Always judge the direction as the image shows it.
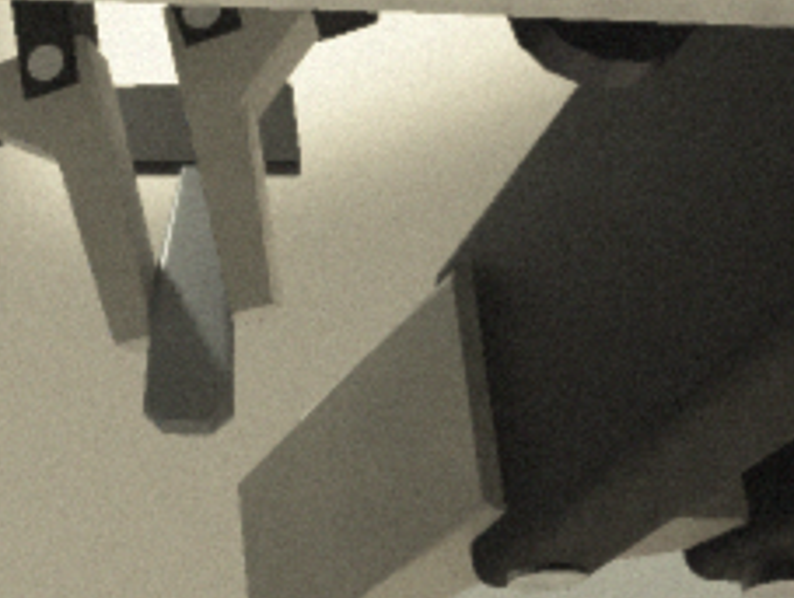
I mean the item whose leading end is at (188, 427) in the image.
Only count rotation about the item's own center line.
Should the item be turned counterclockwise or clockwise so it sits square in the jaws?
Counterclockwise

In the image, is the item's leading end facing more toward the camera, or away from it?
Toward

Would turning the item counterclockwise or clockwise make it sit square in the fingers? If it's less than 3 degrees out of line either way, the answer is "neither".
Counterclockwise
